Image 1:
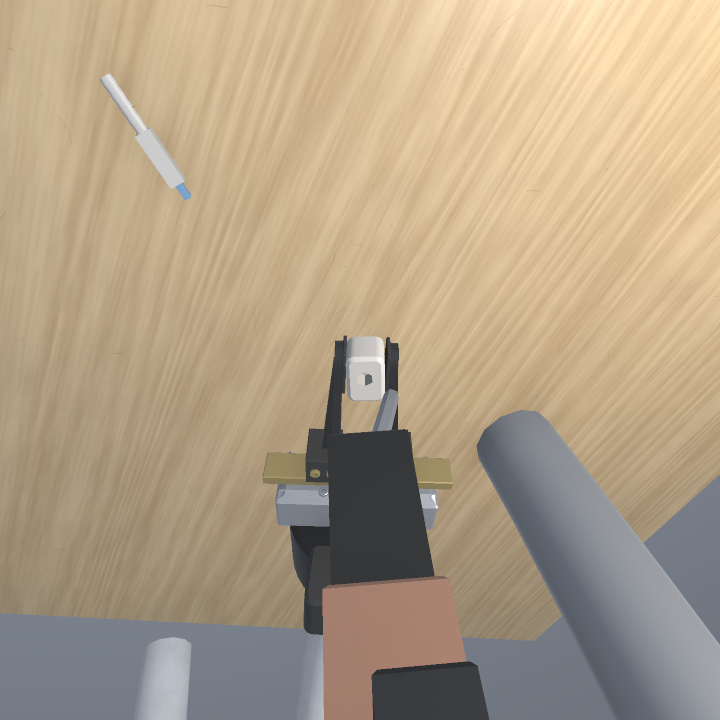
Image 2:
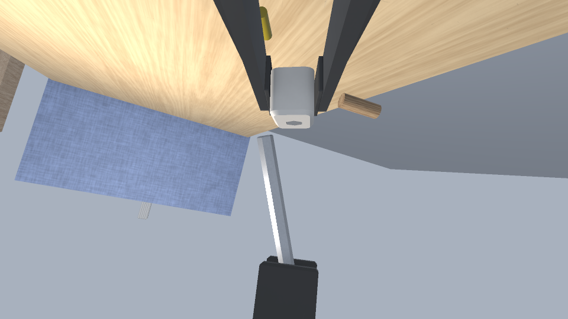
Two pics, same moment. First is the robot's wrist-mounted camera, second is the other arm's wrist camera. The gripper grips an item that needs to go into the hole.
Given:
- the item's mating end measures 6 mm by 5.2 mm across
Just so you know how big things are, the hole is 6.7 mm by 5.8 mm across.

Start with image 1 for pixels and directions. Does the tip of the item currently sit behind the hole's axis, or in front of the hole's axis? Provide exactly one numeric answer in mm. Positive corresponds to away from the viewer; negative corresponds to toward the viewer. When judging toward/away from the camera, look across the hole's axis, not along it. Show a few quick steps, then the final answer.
Image 1: leading end at (391, 395), hole at (364, 379)
Image 2: leading end at (264, 135), hole at (294, 123)
Let g be the gap along the axis, d the offset away from image 1's camera, and s the offset to the right in image 1
s ≈ 10.2 mm
In image 1 it looks 6.2 mm out along the axis: 0.6 g + 0.8 d - 0.04 s = 6.2
In image 2 it looks 4.5 mm out along the axis: 0.97 g - 0.25 d + 0.02 s = 4.5
Solving: g = 5.5 mm, d = 4.1 mm
=> 4.1
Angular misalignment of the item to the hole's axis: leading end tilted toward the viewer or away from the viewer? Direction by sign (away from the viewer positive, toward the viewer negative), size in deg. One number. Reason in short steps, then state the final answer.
Leading end at (391, 395)
20 mm back along its center line: (385, 417)
If it were straight, that would be at (393, 431)
The difference has a component of 11.7 px toward the viewer
At about 2.15 px/mm, that's 11.7 / 2.15 = 5.4 mm
Its rear end leans asin(5.4 / 20) = 16° that way, so its leading end points away from the viewer
=> 16
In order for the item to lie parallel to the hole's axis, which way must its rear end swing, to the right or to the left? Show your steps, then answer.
Leading end at (391, 395)
20 mm back along its center line: (385, 417)
If it were straight, that would be at (393, 431)
The difference has a component of 8.2 px to the left
At about 2.88 px/mm, that's 8.2 / 2.88 = 2.8 mm
Its rear end leans asin(2.8 / 20) = 8° that way, so its leading end points to the right
=> right
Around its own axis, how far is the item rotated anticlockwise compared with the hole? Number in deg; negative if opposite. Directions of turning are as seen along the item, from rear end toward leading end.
13
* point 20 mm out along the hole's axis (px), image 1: (364, 412)
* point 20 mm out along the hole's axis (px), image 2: (293, 176)
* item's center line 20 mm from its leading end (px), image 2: (273, 189)
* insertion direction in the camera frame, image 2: [0.02, -0.99, 0.11]
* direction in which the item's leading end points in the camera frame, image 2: [-0.16, -0.98, -0.14]
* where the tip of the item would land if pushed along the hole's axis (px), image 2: (265, 120)
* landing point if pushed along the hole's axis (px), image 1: (390, 386)
